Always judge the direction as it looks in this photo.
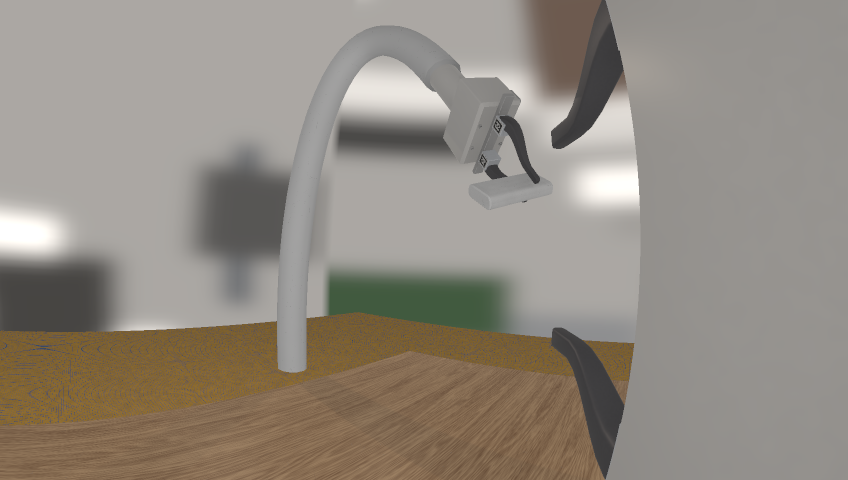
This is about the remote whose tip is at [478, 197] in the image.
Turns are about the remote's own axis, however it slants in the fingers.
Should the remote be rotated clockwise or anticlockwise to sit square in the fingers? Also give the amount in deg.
Clockwise, 26.8 deg
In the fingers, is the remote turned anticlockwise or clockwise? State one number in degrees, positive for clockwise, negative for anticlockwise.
-26.8
